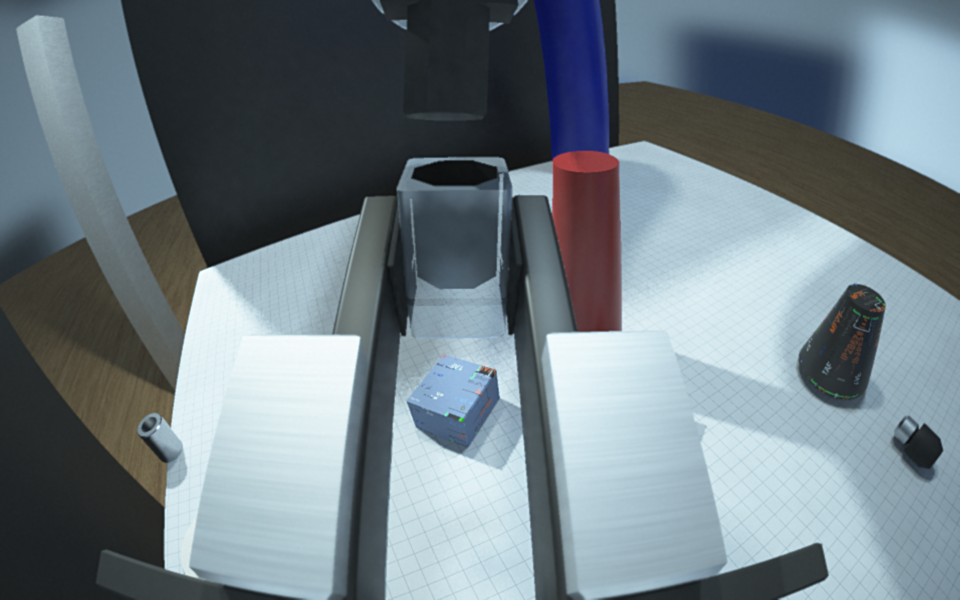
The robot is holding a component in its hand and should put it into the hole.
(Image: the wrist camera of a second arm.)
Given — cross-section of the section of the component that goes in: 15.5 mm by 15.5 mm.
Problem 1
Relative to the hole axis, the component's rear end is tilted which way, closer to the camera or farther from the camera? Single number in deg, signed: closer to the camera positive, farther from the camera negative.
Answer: -17
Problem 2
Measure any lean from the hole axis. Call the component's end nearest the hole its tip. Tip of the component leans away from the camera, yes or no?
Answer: No
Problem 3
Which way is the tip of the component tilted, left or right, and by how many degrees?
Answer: Left, 2 degrees
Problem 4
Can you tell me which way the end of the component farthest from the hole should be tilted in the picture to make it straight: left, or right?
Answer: Left
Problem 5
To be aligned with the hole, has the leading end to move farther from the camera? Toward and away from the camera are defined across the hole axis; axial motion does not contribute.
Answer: No
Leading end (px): (444, 116)
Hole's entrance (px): (455, 172)
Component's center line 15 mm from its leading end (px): (447, 43)
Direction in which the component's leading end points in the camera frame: [-0.03, 0.95, 0.30]
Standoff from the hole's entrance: 11 mm
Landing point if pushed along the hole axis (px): (445, 168)
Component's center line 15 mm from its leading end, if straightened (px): (443, 40)
